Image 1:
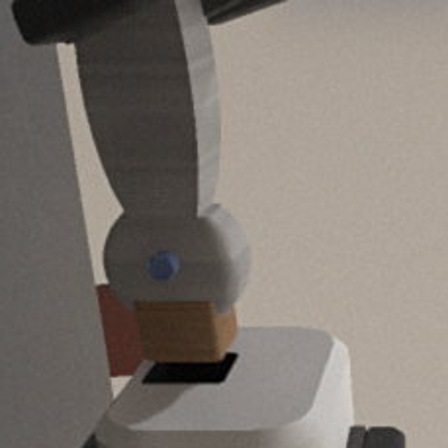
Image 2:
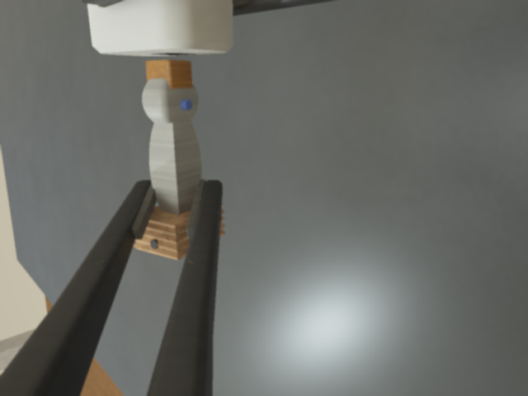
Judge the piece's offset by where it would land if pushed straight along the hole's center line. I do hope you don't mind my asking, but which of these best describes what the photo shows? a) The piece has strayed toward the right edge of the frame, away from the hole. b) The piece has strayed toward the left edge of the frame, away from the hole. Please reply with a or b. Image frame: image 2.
b

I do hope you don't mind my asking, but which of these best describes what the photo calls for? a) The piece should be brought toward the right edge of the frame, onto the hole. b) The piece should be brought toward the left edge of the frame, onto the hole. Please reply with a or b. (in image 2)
a

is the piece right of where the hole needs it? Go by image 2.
no

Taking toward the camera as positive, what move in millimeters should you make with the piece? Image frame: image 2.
2 mm
